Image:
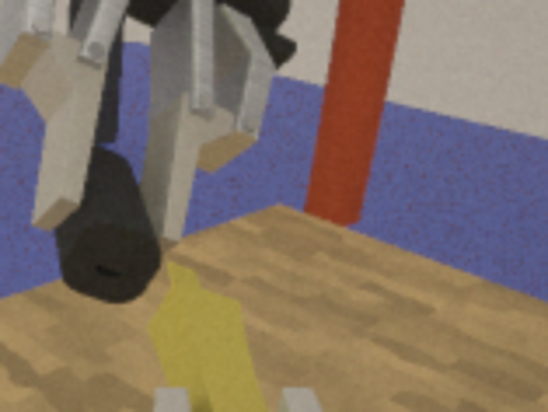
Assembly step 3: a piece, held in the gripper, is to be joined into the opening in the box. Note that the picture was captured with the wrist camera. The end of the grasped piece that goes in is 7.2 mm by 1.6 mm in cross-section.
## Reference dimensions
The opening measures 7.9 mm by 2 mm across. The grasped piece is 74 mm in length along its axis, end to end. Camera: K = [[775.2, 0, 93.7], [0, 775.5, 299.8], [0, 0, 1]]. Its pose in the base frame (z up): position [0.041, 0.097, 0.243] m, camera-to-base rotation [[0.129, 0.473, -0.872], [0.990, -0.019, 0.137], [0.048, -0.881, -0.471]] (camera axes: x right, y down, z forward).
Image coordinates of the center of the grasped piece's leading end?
(179, 268)
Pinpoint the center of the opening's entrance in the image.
(108, 272)
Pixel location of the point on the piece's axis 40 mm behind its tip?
(213, 387)
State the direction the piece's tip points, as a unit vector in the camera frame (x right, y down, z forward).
[-0.07, -0.58, 0.81]
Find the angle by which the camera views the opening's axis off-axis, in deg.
35°
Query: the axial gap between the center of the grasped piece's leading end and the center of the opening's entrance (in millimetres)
11.4 mm
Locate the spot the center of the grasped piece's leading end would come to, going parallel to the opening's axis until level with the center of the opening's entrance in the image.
(169, 241)
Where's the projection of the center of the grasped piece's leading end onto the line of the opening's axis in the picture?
(114, 300)
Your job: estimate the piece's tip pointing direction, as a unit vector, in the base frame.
[-0.99, 0.06, 0.12]
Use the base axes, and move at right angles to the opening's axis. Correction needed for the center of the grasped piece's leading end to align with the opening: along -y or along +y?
-y
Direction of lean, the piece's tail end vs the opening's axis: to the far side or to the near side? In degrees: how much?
near side, 2°
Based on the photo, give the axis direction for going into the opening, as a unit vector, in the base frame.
[-0.99, 0.00, 0.13]
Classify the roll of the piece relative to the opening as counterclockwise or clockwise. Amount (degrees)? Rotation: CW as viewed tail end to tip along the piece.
Hard to tell from this view: probably between 26° clockwise and 8° counterclockwise. A closer look or another angle would help.
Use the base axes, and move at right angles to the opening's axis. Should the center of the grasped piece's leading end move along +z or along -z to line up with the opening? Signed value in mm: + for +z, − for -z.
-8.5
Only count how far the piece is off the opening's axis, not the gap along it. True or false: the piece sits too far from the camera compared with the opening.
False
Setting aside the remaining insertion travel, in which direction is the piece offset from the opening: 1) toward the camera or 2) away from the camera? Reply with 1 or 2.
1
